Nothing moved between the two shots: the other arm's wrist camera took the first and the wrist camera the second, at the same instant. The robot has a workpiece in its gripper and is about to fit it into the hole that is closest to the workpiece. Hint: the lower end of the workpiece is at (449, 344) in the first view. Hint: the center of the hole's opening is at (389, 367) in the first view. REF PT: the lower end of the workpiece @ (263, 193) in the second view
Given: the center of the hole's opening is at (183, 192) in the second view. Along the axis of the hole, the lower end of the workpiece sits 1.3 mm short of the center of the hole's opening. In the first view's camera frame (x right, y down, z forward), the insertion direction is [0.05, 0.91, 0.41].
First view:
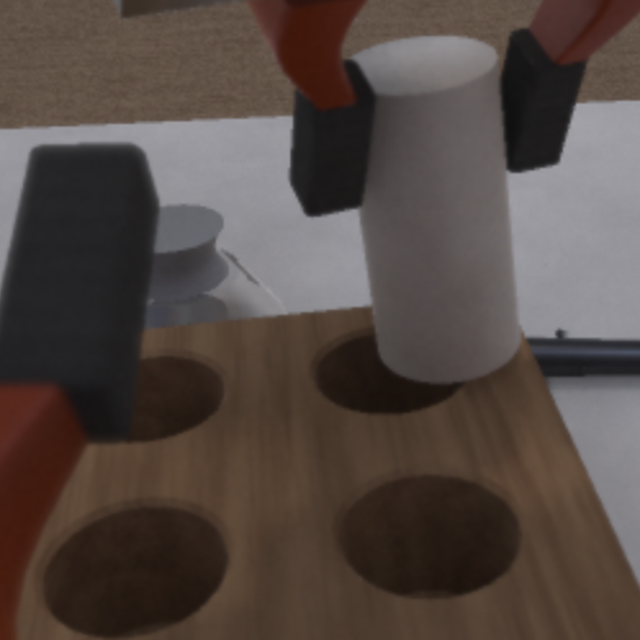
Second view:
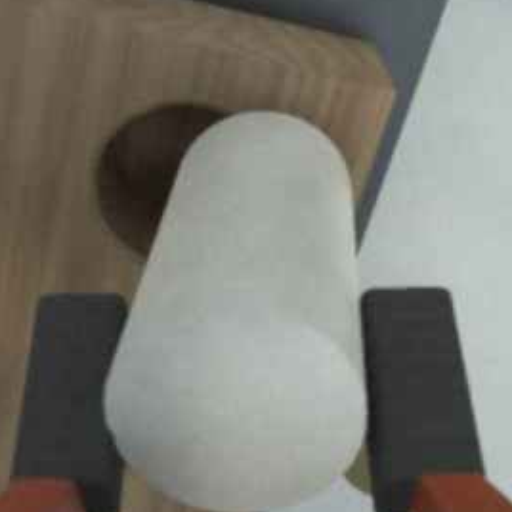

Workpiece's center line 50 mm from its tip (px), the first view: (421, 102)
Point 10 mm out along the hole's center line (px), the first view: (386, 320)
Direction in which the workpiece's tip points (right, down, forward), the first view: [0.13, 0.89, 0.43]
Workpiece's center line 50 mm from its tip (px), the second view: (238, 376)
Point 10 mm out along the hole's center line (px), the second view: (180, 220)
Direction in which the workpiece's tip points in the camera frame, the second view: [0.10, -0.52, 0.85]
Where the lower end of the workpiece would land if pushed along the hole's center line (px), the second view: (262, 190)
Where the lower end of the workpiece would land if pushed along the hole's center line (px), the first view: (449, 350)
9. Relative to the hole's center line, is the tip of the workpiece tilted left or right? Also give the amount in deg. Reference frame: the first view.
Right, 4 degrees
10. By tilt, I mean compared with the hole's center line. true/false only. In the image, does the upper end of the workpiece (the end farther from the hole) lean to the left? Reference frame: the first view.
true
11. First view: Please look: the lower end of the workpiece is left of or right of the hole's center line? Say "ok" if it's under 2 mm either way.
Right
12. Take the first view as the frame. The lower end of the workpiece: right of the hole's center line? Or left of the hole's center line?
Right
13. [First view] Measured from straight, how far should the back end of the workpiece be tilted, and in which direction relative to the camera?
2°, away from the camera
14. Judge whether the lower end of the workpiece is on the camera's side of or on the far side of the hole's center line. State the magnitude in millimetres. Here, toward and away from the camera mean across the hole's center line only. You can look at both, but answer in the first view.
Far side, 5.0 mm
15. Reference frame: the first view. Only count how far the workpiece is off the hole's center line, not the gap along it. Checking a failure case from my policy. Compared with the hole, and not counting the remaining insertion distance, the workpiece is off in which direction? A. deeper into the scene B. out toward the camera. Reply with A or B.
A
